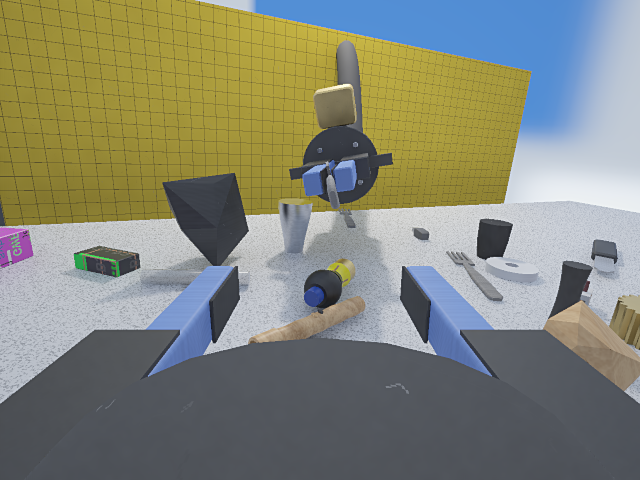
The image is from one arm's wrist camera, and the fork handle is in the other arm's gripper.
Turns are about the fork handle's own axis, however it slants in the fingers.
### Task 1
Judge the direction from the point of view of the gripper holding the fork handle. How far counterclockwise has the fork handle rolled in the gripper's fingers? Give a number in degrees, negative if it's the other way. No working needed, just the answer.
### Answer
-4
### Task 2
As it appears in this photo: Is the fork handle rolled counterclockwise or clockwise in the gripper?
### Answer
counterclockwise
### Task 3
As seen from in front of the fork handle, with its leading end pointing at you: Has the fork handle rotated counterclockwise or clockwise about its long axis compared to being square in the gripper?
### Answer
counterclockwise
